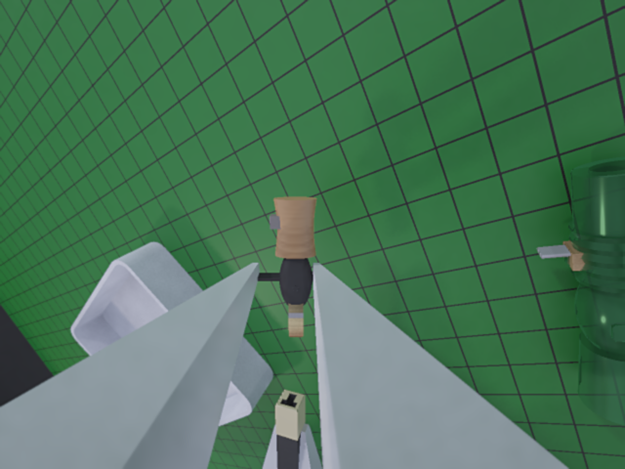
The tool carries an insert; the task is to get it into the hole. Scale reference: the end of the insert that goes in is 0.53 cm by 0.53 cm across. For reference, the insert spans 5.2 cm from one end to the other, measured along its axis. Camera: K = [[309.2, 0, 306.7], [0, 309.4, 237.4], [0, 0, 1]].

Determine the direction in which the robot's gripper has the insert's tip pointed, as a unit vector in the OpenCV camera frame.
[0.00, 0.96, 0.26]
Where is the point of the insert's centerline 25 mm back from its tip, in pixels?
(295, 272)
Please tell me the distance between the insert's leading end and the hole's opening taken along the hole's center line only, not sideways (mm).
27
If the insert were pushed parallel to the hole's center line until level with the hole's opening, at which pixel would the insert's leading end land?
(296, 393)
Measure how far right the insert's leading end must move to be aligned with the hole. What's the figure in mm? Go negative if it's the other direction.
-3
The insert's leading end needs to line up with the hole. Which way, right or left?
left
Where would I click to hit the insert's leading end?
(296, 333)
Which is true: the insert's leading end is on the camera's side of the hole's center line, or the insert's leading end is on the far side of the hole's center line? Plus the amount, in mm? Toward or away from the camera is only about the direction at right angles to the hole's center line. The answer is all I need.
3 mm to the far side
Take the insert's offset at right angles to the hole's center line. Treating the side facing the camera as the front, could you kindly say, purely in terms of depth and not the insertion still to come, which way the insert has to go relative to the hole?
Toward the front
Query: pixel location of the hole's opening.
(290, 399)
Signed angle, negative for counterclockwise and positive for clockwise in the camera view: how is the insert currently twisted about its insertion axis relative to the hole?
-19°
